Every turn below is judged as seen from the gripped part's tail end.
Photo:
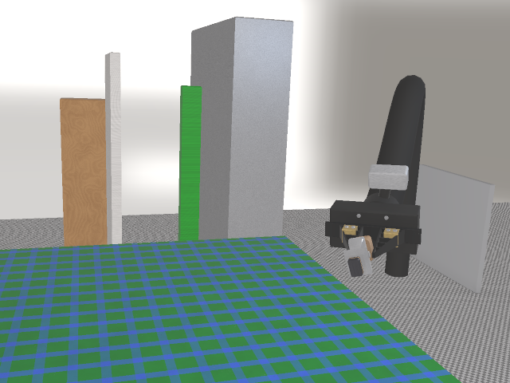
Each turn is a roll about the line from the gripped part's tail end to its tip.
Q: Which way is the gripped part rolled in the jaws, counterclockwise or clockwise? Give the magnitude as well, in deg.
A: Clockwise, 14°
